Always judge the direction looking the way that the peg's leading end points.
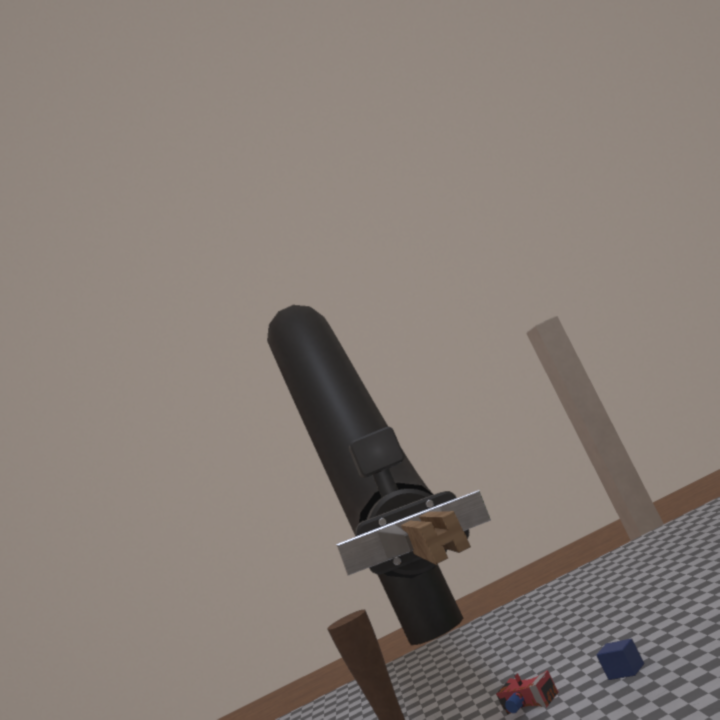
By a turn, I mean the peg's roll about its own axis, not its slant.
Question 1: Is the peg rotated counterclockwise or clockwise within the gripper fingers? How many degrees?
clockwise, 5°
